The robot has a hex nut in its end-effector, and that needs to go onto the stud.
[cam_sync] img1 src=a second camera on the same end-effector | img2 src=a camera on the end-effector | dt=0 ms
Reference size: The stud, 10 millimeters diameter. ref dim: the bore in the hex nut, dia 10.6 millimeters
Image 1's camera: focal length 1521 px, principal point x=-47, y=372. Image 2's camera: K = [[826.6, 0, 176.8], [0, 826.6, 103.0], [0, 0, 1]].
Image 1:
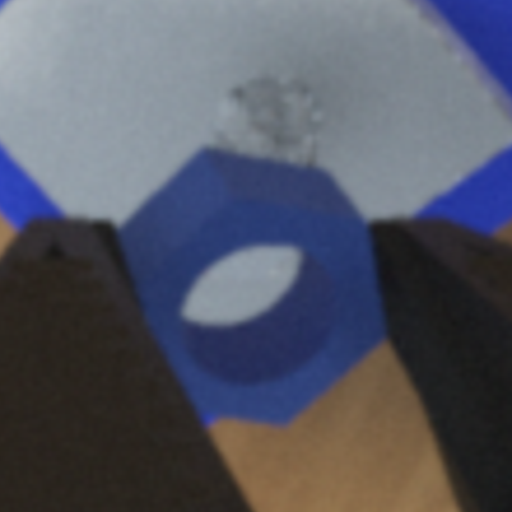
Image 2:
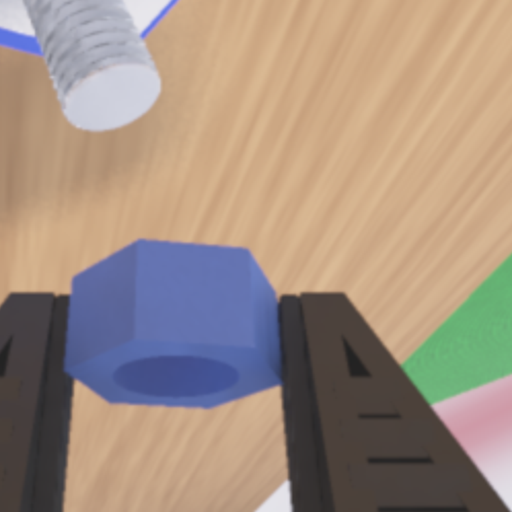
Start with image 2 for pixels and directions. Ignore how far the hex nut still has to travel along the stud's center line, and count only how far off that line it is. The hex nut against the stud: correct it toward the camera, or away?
toward the camera

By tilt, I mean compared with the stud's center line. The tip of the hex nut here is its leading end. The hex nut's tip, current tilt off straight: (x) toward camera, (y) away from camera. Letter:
y

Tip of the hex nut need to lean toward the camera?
Yes

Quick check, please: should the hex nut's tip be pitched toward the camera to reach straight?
Yes

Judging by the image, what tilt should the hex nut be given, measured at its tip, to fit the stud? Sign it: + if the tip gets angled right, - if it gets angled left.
-21°
